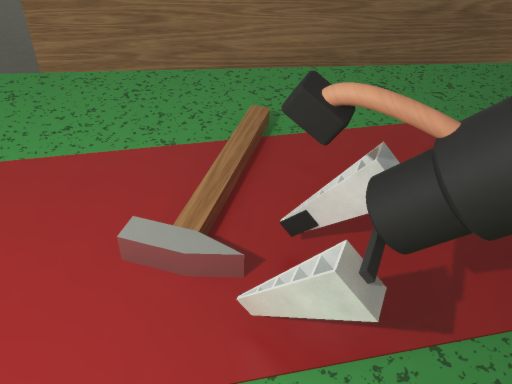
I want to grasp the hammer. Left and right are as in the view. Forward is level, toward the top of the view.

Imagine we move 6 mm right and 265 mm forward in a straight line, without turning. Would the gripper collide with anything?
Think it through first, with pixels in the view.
Path of the gripper's tip: (267, 263) to (268, 108)
Height above the table: 21 mm to 21 mm
After 42 mm, a finger hits the hammer at (242, 254).
Answer: Yes.
